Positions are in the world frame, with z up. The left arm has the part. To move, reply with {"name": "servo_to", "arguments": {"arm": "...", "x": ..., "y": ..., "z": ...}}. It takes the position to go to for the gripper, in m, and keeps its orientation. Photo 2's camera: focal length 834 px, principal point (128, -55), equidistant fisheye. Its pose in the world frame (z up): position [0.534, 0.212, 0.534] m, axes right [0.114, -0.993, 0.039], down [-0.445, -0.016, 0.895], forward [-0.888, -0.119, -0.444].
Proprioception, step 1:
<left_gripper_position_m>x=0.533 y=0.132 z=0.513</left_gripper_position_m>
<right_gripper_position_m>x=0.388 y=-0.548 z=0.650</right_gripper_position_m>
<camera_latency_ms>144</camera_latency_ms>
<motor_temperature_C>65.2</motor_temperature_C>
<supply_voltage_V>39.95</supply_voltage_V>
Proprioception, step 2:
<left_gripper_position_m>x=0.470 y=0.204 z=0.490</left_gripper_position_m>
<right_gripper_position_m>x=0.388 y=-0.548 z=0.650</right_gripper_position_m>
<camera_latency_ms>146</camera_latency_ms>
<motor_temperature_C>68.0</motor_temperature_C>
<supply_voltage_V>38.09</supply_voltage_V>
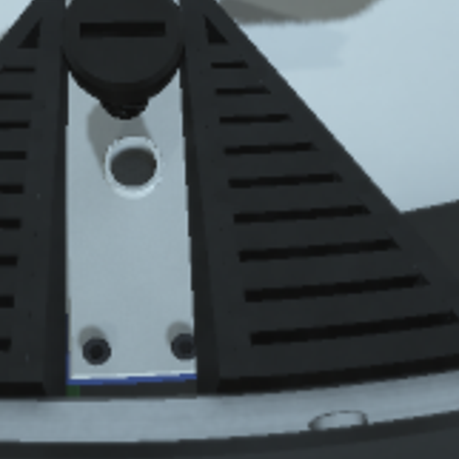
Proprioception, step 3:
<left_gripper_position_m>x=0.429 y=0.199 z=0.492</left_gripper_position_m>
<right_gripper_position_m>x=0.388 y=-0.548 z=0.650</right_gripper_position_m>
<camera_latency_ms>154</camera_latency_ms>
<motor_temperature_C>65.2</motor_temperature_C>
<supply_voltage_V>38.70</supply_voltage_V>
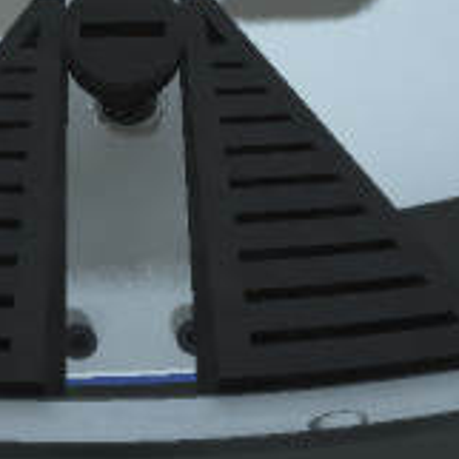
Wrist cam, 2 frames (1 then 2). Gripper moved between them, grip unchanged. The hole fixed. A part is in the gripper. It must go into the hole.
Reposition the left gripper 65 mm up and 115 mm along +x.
{"name": "servo_to", "arguments": {"arm": "left", "x": 0.544, "y": 0.199, "z": 0.557}}
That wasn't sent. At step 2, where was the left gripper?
x=0.470 y=0.204 z=0.490
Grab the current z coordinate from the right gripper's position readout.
0.650 m
